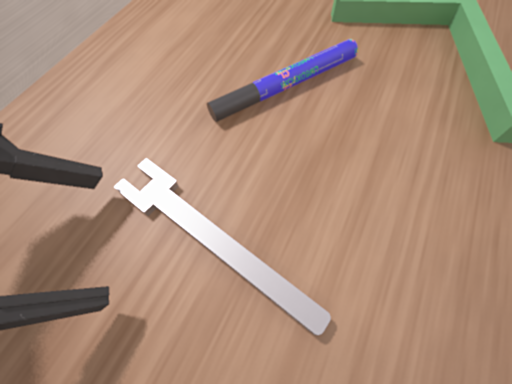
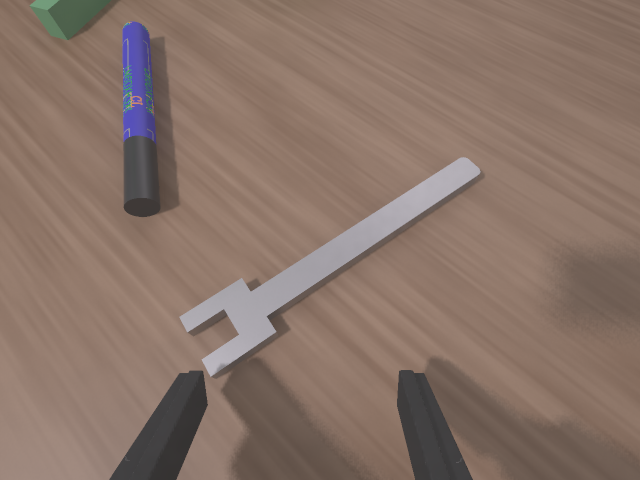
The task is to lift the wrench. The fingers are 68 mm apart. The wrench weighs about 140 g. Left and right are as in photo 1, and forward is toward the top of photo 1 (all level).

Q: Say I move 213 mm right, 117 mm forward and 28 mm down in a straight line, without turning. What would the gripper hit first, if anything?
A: The wrench
